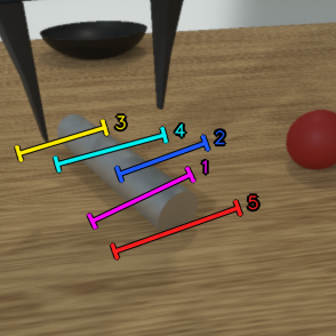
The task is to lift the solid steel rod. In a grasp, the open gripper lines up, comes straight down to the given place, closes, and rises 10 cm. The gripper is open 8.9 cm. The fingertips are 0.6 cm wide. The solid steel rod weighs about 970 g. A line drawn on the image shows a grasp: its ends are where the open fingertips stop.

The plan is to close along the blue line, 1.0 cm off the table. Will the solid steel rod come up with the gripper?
No.
